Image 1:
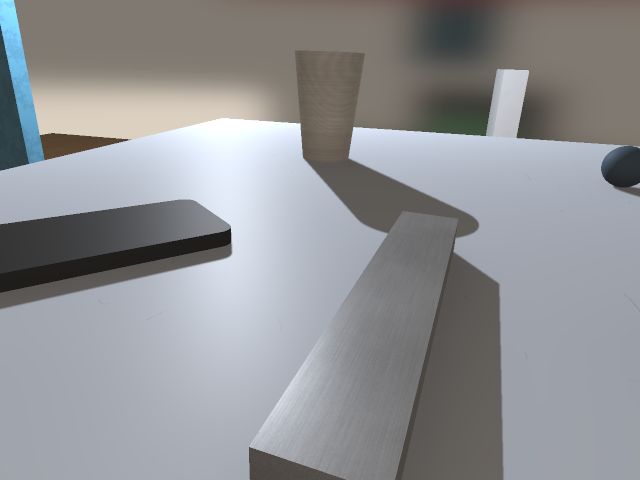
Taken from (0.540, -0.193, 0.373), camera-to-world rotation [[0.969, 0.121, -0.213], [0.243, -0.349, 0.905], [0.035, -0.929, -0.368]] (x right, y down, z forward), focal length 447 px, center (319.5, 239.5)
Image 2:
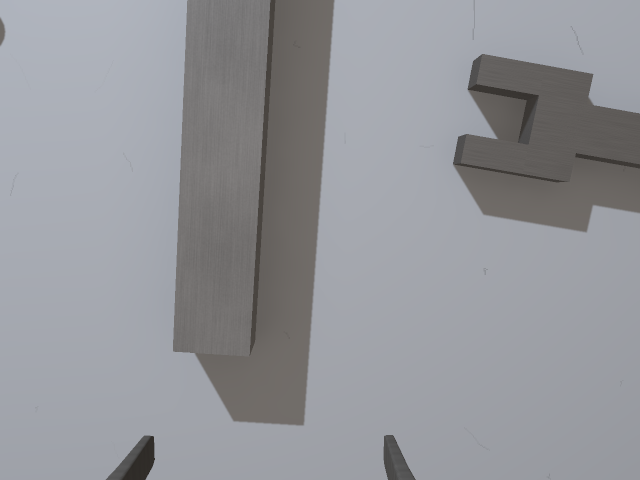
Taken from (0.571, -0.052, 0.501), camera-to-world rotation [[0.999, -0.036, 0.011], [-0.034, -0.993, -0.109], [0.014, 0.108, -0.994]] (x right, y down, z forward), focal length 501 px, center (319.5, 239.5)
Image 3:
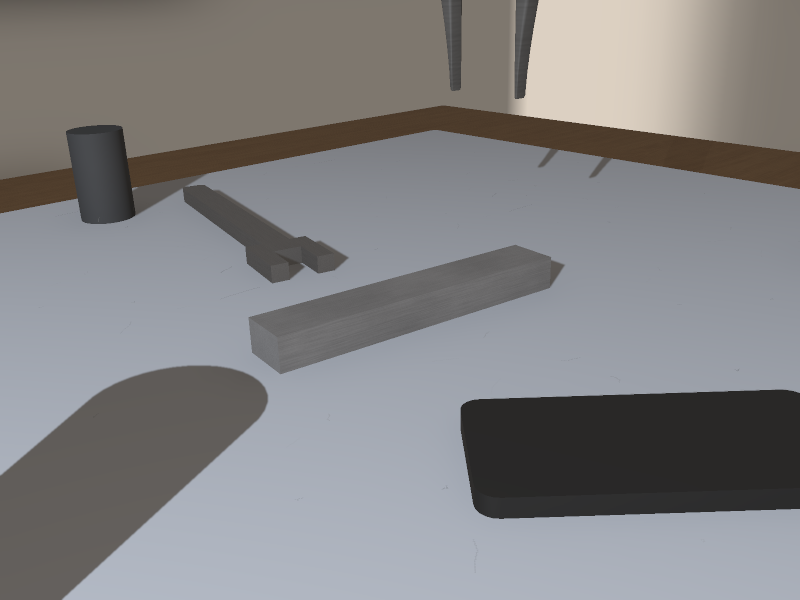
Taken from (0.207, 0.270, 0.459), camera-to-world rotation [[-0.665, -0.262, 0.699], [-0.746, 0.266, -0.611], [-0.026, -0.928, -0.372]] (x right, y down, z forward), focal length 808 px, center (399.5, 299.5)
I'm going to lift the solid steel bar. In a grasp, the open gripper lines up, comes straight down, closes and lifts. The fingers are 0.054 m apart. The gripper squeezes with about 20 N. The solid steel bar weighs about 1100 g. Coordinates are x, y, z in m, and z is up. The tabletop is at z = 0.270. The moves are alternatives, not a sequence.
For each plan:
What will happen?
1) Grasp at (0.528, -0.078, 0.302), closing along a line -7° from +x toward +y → The fingers miss it, and close on air.
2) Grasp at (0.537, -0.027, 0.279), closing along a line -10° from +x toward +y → It's held firmly, and lifts cleanly.
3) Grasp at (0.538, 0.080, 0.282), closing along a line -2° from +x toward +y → The fingers miss it, and close on air.
